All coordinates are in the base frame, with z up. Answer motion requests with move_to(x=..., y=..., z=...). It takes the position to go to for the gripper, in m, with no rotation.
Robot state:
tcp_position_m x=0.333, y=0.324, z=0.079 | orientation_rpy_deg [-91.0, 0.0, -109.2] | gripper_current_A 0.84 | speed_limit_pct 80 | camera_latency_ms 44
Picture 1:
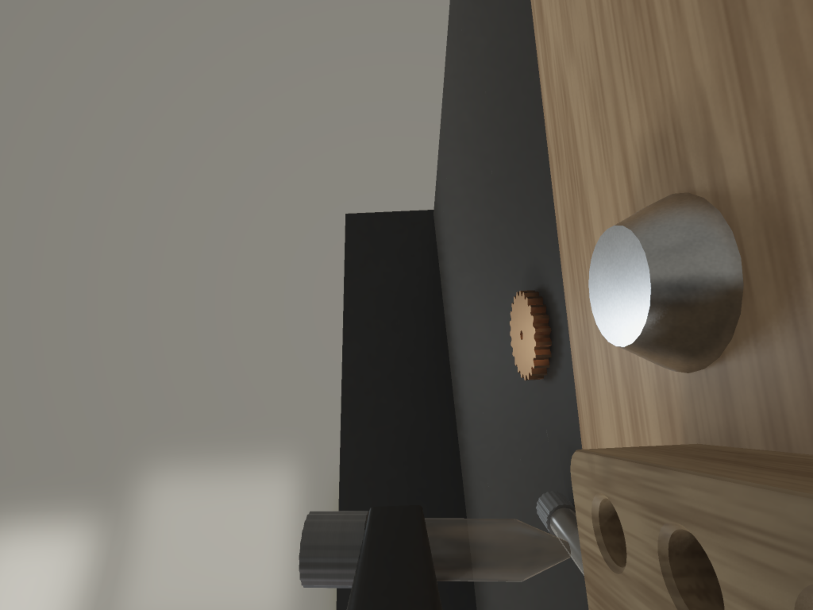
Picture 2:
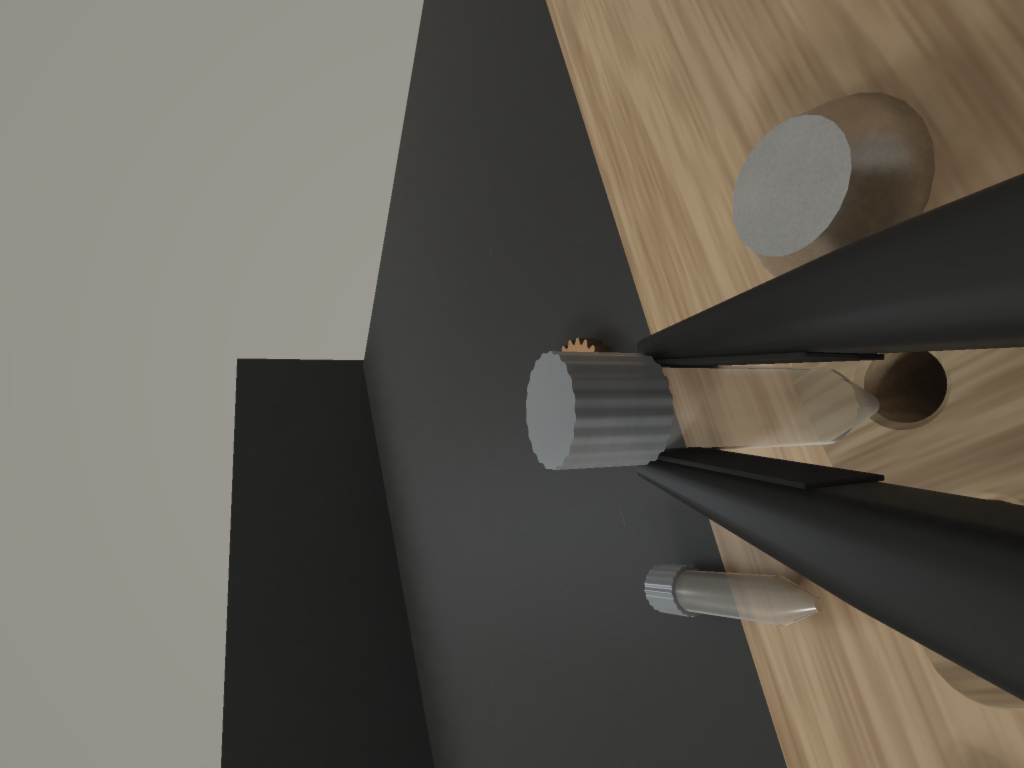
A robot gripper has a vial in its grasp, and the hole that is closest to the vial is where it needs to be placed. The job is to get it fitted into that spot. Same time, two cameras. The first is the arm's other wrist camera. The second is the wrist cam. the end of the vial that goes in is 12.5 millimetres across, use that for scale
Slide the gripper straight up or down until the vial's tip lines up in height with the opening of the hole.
move_to(x=0.333, y=0.324, z=0.070)

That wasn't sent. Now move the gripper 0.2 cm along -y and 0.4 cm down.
move_to(x=0.333, y=0.322, z=0.075)
